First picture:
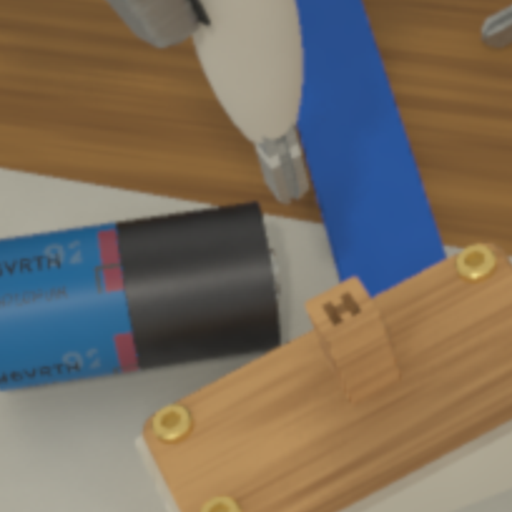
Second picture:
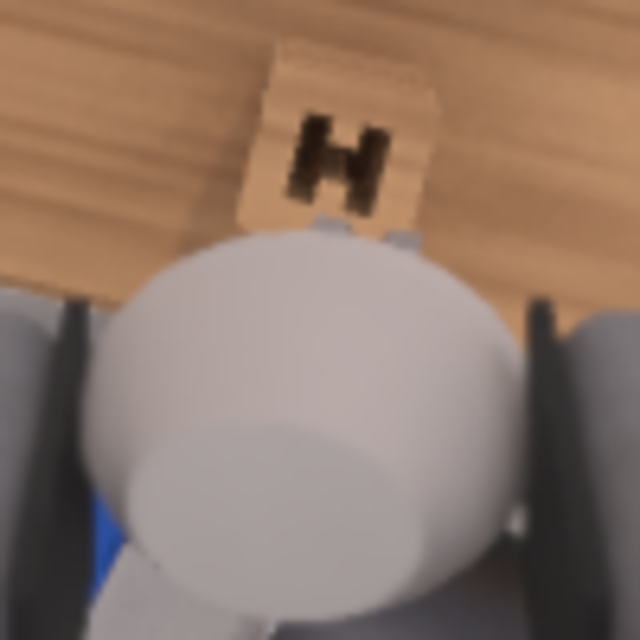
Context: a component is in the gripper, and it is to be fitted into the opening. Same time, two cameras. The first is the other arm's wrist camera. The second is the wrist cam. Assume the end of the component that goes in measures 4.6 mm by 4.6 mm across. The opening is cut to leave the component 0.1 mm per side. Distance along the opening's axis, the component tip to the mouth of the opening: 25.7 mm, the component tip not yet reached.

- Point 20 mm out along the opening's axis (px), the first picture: [309, 223]
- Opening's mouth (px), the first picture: [341, 308]
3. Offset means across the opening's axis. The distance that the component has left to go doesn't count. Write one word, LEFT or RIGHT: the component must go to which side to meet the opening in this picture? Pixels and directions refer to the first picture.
RIGHT
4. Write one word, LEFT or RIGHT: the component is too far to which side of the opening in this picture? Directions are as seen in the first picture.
LEFT
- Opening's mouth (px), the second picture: [338, 164]
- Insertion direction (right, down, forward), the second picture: [0.00, -0.06, 1.00]
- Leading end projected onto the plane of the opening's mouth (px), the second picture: [352, 188]
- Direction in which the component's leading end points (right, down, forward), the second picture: [0.06, 0.00, 1.00]
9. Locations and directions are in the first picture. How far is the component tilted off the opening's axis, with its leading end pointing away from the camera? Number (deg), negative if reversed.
2
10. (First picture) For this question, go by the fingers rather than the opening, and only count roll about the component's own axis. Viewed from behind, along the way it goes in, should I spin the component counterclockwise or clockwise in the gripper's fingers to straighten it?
counterclockwise
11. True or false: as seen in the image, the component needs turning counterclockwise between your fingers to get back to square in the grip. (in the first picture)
True
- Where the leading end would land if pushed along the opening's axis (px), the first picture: [332, 307]
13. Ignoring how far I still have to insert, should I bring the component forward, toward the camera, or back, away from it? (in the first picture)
I should bring it forward.
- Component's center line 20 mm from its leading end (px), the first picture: [263, 94]
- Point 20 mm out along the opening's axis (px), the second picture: [342, 222]
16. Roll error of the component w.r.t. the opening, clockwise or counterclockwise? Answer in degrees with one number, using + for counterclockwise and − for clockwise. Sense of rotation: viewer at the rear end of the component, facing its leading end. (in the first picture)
3
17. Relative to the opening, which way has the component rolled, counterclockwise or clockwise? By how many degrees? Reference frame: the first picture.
3° counterclockwise
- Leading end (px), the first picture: [290, 196]
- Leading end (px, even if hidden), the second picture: [362, 271]
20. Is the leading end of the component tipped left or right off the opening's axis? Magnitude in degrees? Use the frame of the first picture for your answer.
4° left
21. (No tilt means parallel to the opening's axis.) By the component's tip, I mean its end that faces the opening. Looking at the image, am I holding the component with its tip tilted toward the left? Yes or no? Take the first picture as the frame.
Yes
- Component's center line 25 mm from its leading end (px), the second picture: [332, 356]
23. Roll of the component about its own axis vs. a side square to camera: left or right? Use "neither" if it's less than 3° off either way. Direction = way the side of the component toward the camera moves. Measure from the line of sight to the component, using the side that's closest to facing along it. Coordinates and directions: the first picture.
Right
